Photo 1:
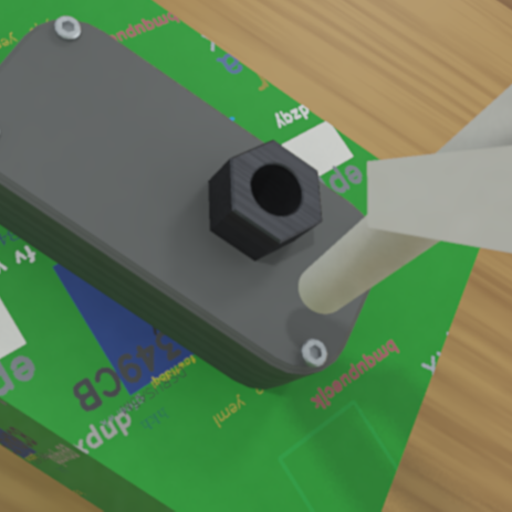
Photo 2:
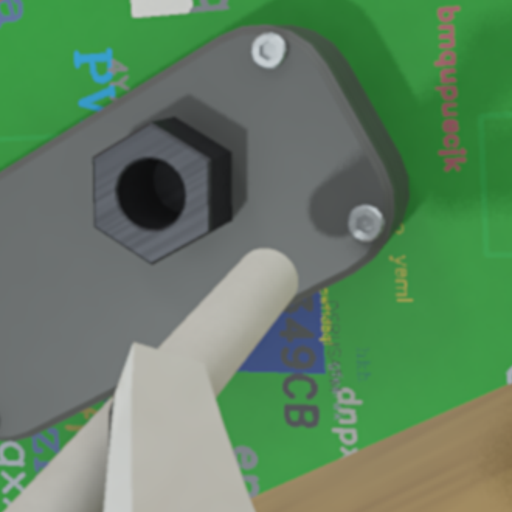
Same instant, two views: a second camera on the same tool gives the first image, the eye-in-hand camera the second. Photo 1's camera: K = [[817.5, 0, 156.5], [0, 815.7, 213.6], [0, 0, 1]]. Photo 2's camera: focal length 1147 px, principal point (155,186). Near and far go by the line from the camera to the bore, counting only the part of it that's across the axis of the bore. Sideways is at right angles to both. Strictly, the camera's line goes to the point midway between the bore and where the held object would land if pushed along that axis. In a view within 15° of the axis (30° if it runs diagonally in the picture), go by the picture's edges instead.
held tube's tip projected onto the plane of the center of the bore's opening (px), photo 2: (284,263)

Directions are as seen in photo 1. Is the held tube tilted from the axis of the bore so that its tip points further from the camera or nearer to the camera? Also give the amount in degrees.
9° further
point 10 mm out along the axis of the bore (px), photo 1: (305,165)

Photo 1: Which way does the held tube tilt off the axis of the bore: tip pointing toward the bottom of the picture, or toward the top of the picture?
down
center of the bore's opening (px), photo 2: (150,194)

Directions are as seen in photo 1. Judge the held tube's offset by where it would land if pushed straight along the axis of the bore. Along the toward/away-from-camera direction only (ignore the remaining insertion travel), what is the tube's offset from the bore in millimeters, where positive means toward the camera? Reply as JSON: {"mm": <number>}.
{"mm": 10}

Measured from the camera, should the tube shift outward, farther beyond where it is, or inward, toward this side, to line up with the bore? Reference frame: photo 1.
Outward
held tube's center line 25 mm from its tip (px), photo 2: (192,366)
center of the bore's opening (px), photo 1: (277,189)
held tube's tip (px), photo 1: (322,289)
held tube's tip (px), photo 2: (267,278)

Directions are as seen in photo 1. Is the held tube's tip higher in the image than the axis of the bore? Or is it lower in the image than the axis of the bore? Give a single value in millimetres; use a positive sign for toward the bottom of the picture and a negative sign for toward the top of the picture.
17

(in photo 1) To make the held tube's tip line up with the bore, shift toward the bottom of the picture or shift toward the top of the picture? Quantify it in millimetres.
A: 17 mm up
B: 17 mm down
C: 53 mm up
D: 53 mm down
A
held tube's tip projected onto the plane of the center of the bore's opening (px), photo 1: (295,304)
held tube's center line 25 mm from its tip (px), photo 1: (389,237)
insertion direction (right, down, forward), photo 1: [-0.31, 0.35, 0.88]
